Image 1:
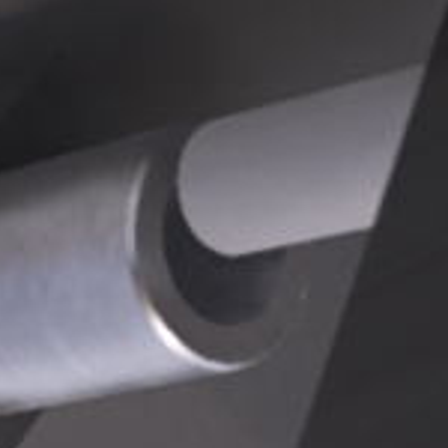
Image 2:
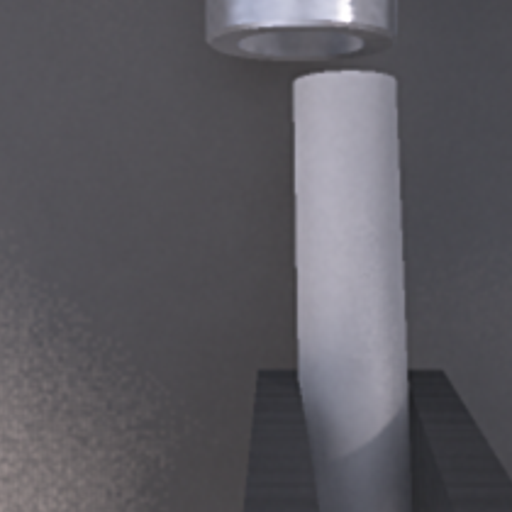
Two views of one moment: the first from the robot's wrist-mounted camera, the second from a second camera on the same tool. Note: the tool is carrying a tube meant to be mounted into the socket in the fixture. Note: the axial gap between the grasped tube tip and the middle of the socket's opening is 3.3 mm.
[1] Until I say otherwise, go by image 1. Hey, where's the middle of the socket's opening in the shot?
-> (225, 239)
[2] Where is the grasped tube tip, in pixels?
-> (230, 185)
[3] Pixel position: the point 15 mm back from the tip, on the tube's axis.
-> (388, 148)
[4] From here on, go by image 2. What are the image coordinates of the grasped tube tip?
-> (344, 81)
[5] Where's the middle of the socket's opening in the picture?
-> (301, 44)
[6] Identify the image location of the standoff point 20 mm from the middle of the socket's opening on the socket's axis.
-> (302, 269)
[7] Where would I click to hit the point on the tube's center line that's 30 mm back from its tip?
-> (354, 433)
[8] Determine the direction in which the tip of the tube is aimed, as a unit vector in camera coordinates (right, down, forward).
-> [0.00, -0.97, 0.23]
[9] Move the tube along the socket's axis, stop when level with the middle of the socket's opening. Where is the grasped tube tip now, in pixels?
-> (343, 45)
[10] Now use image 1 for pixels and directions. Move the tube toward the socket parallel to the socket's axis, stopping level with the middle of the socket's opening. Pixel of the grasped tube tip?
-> (196, 194)
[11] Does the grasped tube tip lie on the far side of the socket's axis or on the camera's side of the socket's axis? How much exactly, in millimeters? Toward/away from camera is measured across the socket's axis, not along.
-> Camera's side, 1.9 mm
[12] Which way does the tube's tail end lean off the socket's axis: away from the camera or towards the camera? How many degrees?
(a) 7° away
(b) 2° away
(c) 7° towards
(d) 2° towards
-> d
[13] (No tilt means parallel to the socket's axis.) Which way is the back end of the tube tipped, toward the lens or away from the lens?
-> Toward the lens
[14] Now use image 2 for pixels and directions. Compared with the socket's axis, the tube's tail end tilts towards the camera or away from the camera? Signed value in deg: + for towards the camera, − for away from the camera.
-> 2
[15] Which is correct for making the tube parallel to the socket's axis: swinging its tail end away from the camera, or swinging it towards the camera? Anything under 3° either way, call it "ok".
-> ok
